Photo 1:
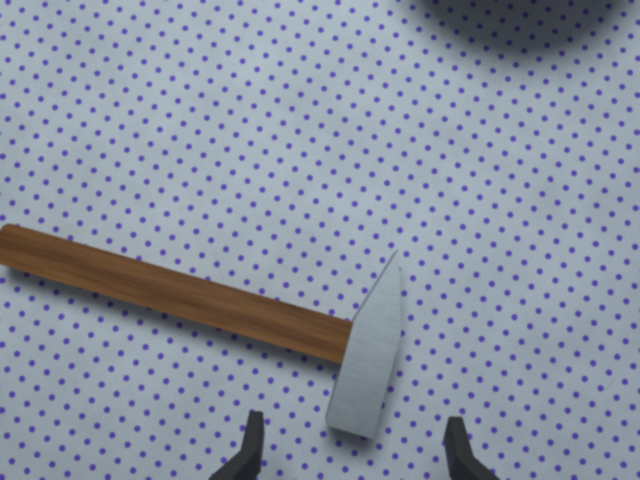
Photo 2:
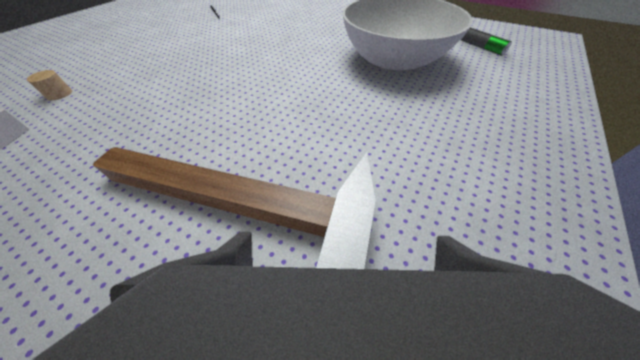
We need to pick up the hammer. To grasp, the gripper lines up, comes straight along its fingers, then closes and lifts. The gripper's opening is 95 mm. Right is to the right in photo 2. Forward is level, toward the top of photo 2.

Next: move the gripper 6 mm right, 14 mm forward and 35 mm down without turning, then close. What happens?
It's held firmly, and lifts cleanly.

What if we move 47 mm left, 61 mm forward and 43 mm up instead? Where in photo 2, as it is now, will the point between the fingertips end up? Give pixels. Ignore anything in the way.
(253, 113)

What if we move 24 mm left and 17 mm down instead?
(300, 263)

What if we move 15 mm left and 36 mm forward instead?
(315, 195)

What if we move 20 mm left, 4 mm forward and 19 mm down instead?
(306, 257)

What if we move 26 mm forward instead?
(340, 210)

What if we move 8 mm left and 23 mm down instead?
(327, 266)

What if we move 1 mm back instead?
(342, 254)
